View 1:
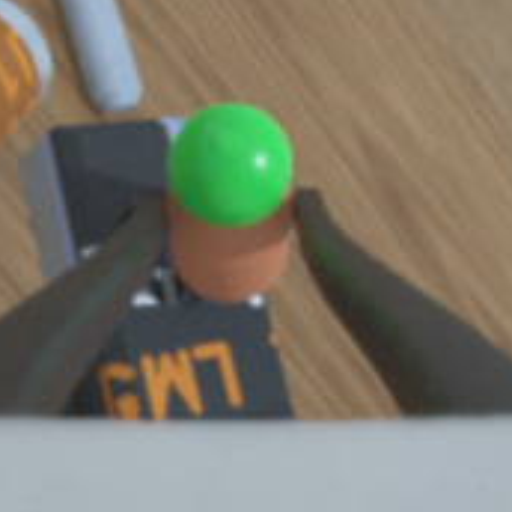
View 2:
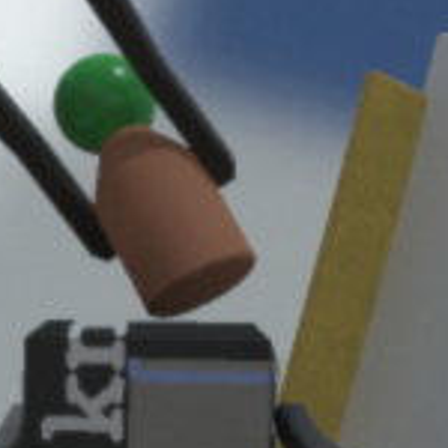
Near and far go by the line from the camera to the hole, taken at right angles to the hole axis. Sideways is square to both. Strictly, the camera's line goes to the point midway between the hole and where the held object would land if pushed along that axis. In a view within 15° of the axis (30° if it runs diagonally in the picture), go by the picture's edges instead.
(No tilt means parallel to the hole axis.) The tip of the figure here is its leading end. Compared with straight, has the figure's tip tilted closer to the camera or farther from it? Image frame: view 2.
Closer to the camera.
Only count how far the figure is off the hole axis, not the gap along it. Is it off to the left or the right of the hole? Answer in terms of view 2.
right
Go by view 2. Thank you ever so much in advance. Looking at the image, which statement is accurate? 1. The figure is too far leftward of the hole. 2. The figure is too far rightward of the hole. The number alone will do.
2
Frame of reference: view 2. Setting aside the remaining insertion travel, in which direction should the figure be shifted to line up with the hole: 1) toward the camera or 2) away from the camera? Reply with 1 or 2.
2
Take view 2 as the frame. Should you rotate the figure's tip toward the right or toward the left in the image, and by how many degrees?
Toward the left, 28°
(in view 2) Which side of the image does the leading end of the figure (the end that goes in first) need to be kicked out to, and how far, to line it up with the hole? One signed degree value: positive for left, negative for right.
28°
